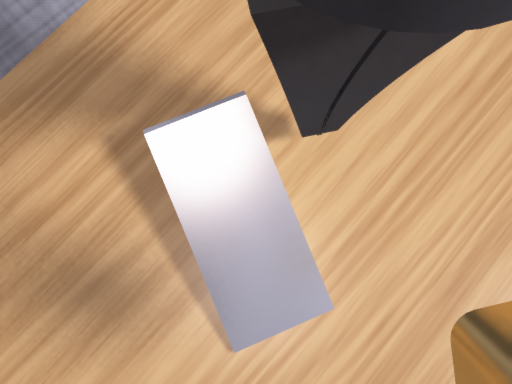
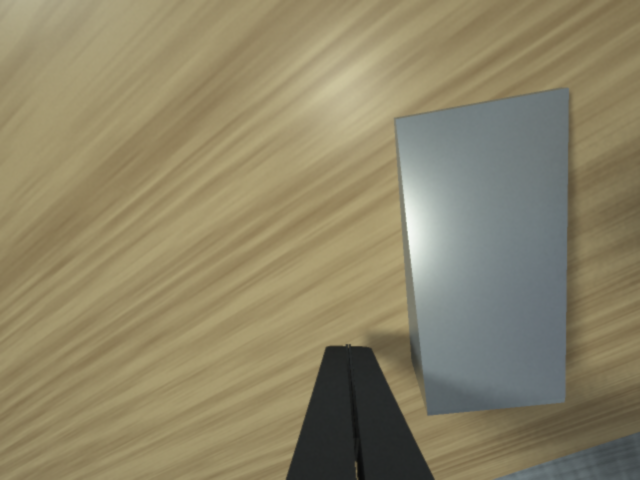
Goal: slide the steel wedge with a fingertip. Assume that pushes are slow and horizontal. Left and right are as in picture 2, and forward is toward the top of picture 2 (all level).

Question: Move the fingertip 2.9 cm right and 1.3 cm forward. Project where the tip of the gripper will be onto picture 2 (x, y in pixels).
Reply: [437, 325]

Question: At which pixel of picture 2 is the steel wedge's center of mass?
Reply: [479, 297]

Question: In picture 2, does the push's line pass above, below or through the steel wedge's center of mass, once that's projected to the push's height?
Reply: Through it

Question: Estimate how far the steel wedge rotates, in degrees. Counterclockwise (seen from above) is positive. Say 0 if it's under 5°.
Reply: 0

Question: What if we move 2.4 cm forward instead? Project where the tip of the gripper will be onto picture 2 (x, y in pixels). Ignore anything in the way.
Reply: [350, 299]

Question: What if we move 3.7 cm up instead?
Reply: [356, 468]

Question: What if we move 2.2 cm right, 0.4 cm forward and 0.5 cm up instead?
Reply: [415, 356]
